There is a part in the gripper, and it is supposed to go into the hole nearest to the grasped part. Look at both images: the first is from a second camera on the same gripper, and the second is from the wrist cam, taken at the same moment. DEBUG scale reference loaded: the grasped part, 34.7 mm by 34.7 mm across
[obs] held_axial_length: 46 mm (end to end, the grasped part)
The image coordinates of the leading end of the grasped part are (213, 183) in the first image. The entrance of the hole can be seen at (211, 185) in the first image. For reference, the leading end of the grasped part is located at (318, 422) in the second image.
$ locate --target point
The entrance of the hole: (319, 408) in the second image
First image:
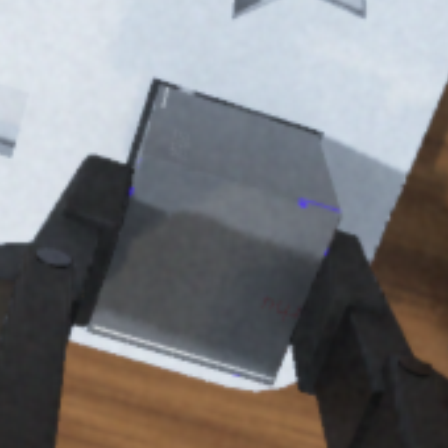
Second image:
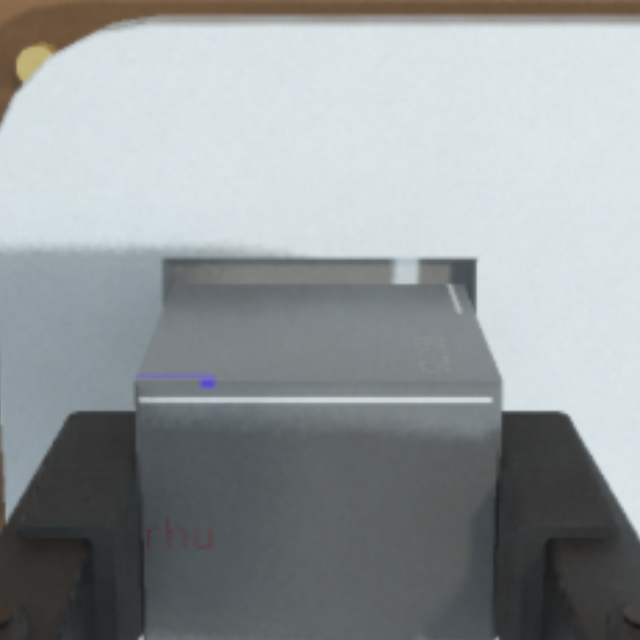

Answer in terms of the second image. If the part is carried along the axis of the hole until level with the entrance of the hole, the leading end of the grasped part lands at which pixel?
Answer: (318, 417)

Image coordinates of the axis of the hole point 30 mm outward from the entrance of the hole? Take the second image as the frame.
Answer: (319, 487)

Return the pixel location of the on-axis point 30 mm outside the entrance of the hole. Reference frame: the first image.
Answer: (209, 240)

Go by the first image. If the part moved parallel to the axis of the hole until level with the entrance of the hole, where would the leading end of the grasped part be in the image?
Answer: (213, 180)

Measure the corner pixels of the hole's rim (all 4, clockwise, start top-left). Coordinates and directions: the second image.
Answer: (161, 257), (477, 257), (469, 551), (169, 551)

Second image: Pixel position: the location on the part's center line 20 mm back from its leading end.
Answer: (318, 472)

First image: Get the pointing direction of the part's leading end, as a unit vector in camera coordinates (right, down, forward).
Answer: [0.01, -0.35, 0.94]

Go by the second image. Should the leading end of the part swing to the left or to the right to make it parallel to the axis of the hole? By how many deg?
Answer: 0.0°

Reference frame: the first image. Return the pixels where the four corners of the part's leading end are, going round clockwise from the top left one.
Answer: (161, 86), (314, 135), (262, 273), (115, 229)

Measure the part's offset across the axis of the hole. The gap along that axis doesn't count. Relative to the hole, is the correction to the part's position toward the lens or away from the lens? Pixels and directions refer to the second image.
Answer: Toward the lens

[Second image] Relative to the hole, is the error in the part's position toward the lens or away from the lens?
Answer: Away from the lens

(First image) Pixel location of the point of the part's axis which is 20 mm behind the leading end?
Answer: (212, 218)

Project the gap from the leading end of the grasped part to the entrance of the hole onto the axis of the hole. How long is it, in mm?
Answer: 2 mm
